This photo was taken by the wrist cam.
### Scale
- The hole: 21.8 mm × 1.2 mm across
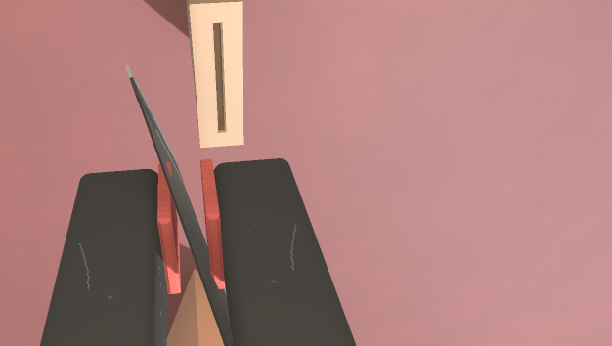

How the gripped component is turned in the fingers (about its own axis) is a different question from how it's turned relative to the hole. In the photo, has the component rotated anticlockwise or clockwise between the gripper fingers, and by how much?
It has rotated 15° anticlockwise between the fingers.
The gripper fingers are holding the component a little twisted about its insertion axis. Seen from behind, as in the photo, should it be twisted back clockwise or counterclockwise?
Clockwise
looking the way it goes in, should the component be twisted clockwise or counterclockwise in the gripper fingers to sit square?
clockwise
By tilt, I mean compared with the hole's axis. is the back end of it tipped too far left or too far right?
right
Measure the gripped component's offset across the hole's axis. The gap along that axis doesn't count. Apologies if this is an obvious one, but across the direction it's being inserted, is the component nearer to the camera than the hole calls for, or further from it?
further
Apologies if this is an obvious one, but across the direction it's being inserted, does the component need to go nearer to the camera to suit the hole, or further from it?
nearer
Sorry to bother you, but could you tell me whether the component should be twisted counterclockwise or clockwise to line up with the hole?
Clockwise
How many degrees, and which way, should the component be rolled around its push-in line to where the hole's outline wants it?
15° clockwise.
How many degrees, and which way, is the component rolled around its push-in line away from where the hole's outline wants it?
15° counterclockwise.
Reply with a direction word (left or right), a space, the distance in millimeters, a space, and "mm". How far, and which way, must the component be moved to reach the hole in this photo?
right 13 mm
